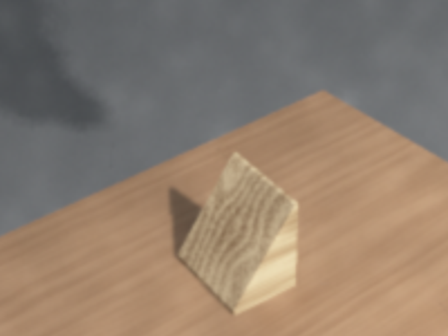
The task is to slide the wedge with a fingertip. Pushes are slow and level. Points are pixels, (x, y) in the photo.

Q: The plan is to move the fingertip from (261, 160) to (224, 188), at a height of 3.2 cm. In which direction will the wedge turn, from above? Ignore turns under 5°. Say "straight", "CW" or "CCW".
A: CCW
